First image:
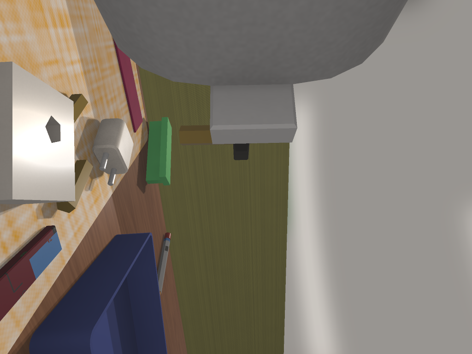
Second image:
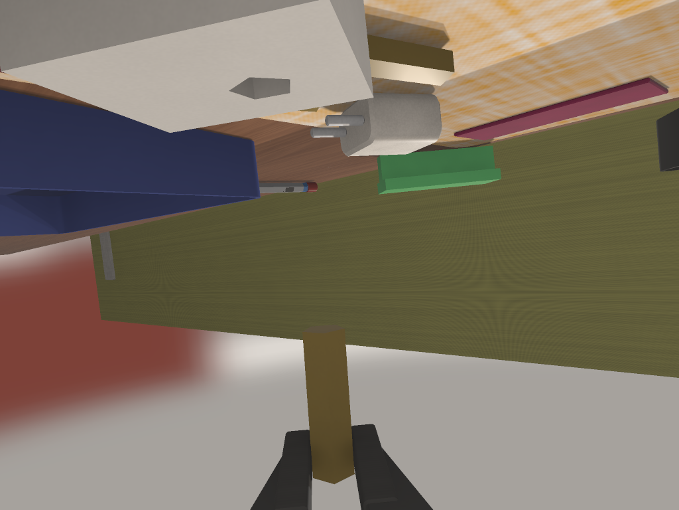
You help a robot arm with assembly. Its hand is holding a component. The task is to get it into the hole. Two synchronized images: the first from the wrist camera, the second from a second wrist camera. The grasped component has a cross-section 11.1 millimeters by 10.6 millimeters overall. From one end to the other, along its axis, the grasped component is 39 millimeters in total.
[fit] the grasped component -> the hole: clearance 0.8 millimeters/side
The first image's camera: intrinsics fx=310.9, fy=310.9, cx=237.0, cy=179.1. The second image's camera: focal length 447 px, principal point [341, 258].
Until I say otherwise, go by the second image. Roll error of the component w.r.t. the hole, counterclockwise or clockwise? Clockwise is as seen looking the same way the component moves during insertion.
Clockwise

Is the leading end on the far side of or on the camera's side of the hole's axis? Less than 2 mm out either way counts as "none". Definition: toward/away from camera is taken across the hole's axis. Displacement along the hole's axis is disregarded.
Far side

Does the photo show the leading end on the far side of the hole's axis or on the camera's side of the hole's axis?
Far side

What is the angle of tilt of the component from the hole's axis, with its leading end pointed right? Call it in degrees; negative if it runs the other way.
2

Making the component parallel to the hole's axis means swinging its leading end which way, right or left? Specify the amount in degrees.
Left, 2°

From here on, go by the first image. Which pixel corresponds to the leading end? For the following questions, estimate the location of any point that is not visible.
[180, 136]

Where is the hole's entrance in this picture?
[54, 130]

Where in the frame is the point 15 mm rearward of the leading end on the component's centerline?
[207, 135]

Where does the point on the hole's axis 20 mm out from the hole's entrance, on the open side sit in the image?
[96, 127]

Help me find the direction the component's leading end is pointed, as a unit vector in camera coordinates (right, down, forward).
[-1.00, 0.02, 0.00]

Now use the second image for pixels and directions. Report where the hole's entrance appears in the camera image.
[262, 88]

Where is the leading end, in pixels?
[323, 328]

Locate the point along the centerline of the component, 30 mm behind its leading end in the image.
[331, 439]

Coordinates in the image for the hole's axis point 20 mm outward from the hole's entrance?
[274, 186]

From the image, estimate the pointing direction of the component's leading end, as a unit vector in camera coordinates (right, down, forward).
[-0.07, -1.00, -0.04]

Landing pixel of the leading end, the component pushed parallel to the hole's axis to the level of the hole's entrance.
[300, 119]

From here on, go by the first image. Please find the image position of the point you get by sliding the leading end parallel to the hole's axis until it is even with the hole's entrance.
[81, 141]
